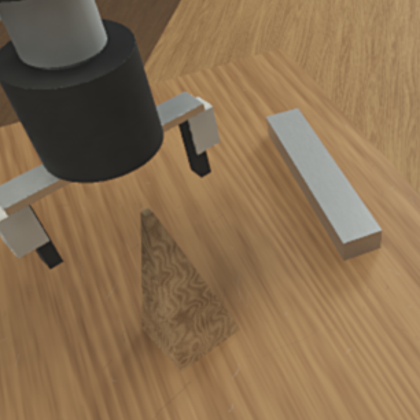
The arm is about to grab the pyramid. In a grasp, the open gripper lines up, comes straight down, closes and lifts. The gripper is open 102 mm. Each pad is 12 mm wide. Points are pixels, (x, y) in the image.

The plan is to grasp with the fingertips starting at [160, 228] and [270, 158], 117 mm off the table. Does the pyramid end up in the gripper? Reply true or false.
false
